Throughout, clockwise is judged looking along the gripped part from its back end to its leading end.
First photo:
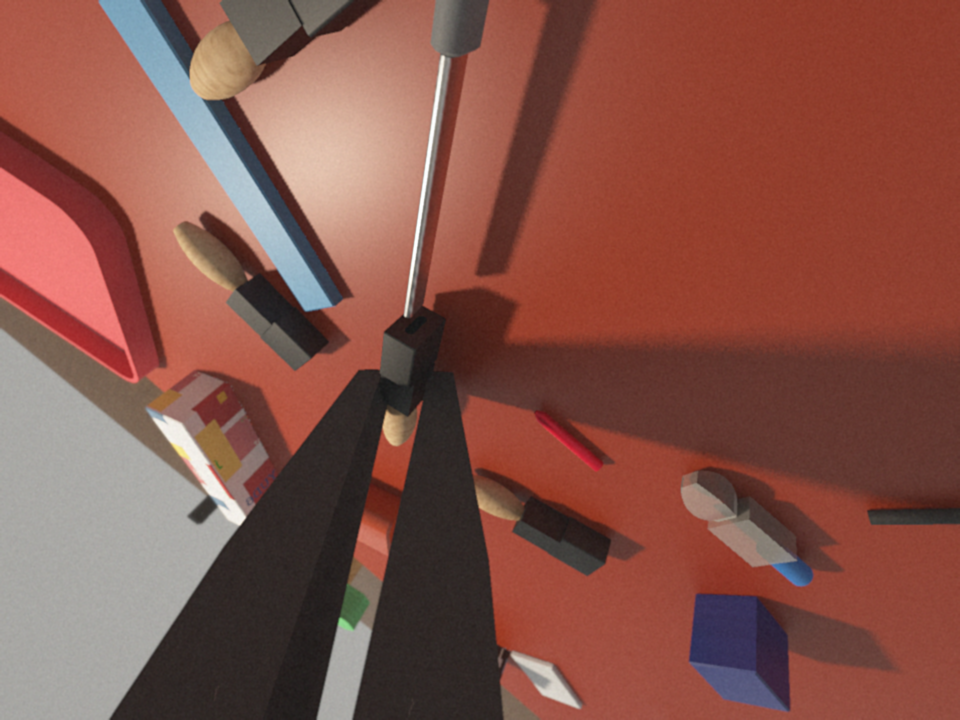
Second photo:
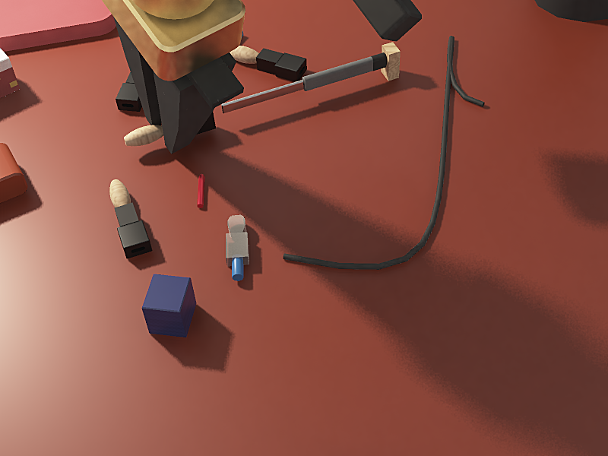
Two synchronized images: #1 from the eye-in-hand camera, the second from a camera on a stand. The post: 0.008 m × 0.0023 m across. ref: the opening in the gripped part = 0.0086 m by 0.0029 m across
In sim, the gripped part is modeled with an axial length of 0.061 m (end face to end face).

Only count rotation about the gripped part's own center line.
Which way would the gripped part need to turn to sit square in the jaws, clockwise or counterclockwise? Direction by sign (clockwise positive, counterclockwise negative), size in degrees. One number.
26

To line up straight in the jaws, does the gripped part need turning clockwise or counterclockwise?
Clockwise
